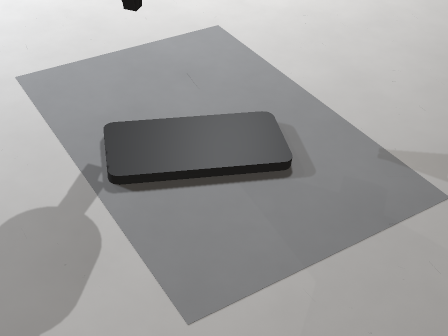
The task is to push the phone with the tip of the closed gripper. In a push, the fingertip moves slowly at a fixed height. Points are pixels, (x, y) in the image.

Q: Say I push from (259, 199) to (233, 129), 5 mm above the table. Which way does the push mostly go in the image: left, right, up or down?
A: up

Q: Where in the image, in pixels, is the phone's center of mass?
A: (195, 145)

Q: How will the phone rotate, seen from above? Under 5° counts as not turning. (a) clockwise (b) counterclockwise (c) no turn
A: b
